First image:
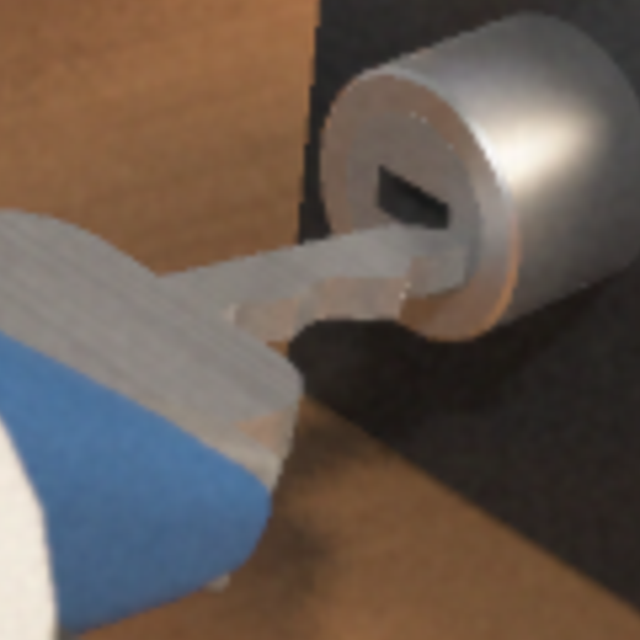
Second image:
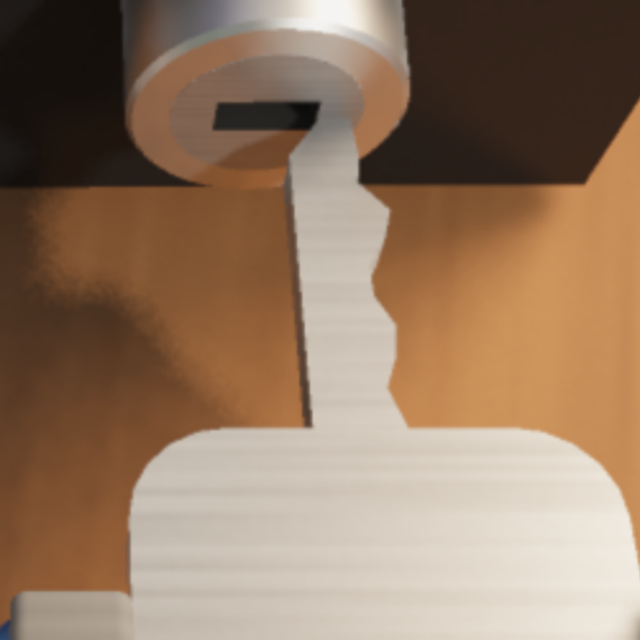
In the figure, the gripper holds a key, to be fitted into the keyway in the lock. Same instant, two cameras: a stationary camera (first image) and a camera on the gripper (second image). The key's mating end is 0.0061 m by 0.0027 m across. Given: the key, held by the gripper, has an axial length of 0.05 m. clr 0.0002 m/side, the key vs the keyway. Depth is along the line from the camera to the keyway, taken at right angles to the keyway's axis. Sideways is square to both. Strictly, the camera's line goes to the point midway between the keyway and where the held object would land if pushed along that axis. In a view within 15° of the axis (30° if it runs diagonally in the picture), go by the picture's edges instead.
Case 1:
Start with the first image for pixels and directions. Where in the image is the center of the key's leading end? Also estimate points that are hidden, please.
[456, 257]

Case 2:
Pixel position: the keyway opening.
[413, 206]

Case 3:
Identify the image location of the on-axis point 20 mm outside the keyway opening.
[168, 308]

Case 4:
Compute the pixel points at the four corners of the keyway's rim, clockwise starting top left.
[379, 163], [452, 206], [447, 249], [375, 206]

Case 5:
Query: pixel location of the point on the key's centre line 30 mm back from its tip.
[84, 344]

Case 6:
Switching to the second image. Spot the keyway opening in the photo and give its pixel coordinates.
[265, 115]

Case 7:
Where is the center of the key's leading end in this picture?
[331, 133]

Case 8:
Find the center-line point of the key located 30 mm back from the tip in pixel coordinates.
[375, 559]

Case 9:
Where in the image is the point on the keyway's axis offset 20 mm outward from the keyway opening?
[283, 413]

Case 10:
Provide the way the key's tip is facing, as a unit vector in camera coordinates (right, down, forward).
[0.00, -0.91, 0.42]

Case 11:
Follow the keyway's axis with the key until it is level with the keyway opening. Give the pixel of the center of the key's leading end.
[330, 128]

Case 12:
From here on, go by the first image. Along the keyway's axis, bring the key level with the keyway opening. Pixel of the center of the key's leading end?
[460, 255]

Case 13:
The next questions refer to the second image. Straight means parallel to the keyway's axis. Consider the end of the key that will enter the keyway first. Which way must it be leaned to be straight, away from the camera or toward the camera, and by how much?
Toward the camera, 9°

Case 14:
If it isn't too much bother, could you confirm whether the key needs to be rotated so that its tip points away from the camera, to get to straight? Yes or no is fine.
No

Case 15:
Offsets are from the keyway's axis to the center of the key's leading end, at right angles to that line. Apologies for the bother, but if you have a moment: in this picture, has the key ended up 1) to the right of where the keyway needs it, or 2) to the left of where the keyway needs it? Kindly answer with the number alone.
1

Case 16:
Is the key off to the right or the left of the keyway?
It's off to the right.

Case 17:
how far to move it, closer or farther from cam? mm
closer, 2.2 mm

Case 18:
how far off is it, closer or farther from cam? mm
farther, 2.2 mm

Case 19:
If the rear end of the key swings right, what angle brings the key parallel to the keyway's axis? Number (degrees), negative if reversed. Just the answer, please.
-1

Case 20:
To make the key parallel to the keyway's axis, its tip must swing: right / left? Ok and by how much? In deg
right, 1°
